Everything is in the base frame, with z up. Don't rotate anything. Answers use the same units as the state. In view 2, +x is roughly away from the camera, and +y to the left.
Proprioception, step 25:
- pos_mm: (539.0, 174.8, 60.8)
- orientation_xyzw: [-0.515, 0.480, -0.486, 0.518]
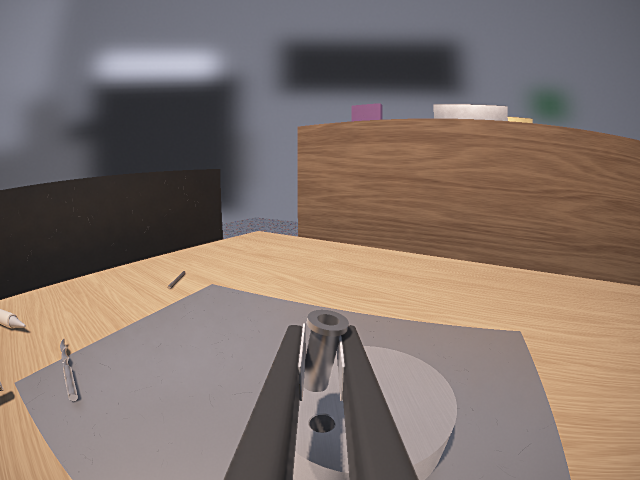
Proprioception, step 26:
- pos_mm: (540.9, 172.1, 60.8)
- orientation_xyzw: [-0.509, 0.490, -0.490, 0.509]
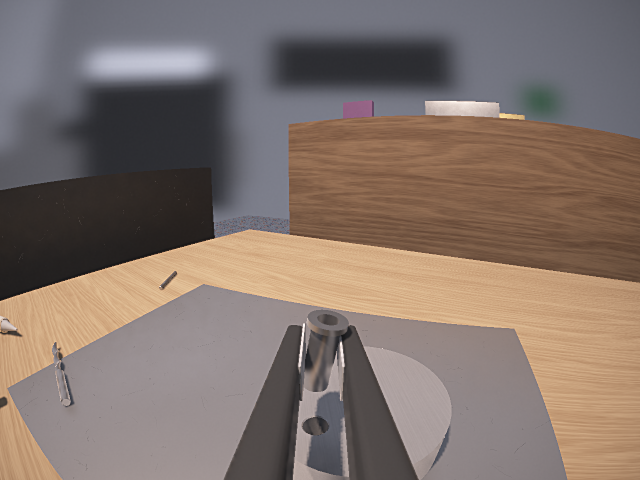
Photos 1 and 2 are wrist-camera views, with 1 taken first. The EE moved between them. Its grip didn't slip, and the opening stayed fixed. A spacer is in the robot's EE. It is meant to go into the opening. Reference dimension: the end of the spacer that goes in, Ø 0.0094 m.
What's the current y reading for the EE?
172.1 mm
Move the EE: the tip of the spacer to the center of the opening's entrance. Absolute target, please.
(540.9, 172.0, 37.7)
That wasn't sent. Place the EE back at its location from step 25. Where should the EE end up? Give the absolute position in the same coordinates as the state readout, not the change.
(539.0, 174.8, 60.8)
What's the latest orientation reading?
[-0.509, 0.490, -0.490, 0.509]
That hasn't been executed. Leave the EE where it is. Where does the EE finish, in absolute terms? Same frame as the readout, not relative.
(540.9, 172.1, 60.8)
